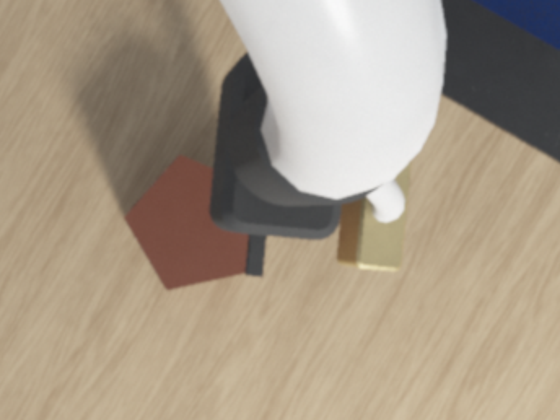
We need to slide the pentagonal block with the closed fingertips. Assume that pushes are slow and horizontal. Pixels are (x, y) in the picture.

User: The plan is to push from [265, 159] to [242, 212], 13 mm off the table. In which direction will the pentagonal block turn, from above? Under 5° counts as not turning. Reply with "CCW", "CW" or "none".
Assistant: CW
